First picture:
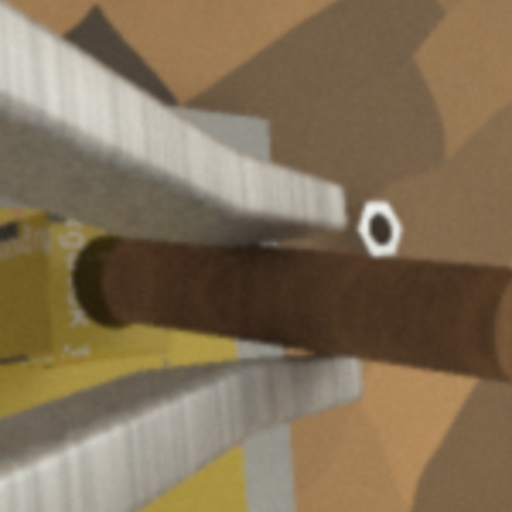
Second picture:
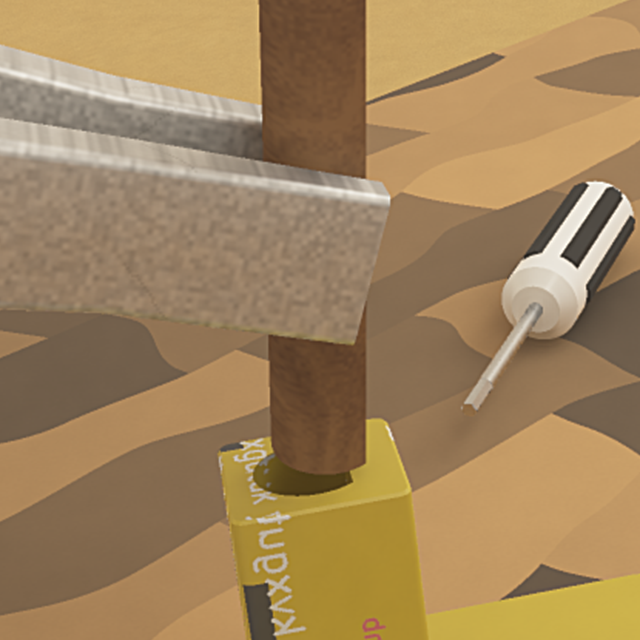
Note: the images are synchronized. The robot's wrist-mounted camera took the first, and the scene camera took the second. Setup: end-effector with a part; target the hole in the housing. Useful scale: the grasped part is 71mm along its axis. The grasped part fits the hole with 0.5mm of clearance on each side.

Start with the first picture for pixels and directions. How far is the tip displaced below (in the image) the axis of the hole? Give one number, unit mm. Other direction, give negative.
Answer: +0.5

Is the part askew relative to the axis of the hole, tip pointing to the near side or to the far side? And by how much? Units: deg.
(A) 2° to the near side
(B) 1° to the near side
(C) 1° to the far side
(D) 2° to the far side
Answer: A

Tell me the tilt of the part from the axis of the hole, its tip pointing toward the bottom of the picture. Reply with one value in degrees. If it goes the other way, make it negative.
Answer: -12

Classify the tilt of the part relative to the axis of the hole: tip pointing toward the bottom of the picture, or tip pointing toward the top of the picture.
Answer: Up

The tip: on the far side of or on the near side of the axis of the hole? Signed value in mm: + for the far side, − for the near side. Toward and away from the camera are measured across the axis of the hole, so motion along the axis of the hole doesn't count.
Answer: +2.2
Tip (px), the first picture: x=138, y=279
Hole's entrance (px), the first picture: x=113, y=281
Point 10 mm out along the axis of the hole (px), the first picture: x=151, y=273
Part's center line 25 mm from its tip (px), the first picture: x=252, y=293
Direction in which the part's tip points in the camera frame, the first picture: [-0.76, -0.07, 0.65]
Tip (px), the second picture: x=326, y=440
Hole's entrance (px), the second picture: x=311, y=467
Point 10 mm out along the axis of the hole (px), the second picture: x=301, y=394
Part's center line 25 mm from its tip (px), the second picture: x=324, y=270
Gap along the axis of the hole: 3.4 mm
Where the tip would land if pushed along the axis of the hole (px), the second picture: x=329, y=464
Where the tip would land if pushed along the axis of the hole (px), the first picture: x=126, y=281

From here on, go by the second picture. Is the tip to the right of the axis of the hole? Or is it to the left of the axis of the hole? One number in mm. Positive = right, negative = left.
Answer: +2.3
